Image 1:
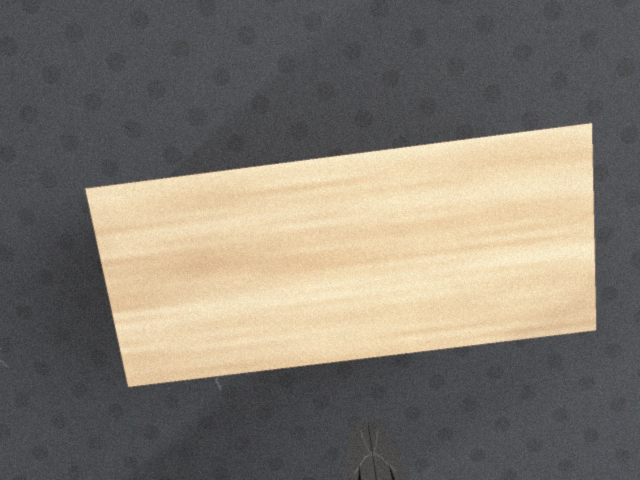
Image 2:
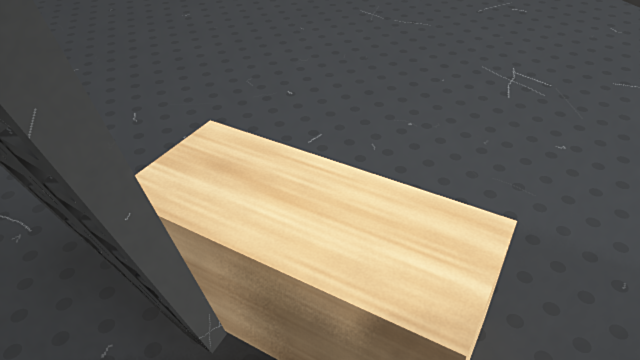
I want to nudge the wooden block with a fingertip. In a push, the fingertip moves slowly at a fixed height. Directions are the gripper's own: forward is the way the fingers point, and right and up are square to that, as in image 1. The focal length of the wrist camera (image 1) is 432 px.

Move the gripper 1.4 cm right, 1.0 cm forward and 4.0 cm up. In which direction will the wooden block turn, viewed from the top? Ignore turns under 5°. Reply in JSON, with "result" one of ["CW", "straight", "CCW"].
{"result": "CCW"}

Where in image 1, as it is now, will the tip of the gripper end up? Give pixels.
(418, 274)

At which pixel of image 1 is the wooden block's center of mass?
(342, 243)

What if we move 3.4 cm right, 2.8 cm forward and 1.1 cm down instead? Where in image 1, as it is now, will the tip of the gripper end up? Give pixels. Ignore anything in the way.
(460, 380)

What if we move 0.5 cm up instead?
(367, 414)

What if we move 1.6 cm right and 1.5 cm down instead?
(424, 465)
